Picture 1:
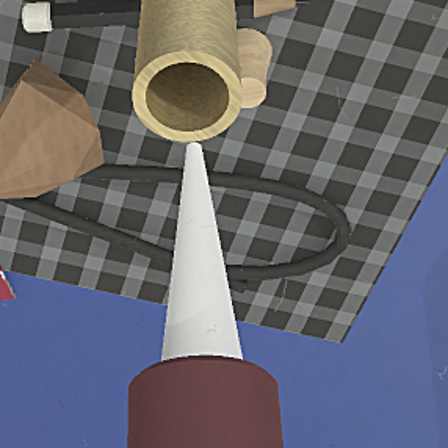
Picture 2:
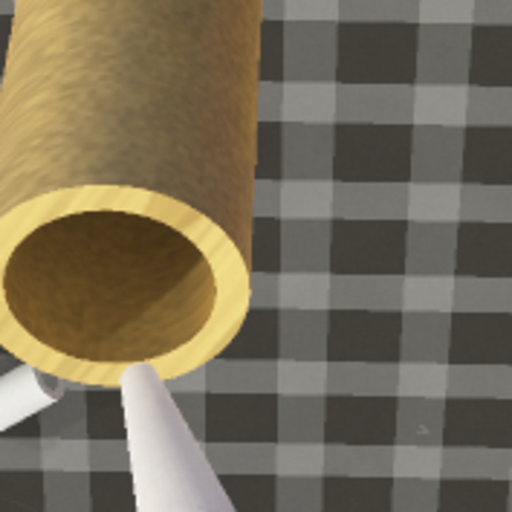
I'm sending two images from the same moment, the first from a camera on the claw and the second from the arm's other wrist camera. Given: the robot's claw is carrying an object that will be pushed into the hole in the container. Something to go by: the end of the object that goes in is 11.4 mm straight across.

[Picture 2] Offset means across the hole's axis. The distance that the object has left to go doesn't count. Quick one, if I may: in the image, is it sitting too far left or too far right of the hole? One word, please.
right
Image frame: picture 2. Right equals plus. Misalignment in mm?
2.3 mm
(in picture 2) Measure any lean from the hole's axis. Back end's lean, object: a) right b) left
a
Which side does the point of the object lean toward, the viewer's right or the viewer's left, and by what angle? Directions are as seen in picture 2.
The viewer's left, 16°
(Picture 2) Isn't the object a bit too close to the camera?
Yes
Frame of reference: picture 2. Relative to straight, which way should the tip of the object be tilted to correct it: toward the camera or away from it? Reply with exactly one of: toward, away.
toward
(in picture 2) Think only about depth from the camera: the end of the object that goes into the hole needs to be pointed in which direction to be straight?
Toward the camera
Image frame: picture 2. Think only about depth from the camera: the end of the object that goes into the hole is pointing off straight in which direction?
Away from the camera
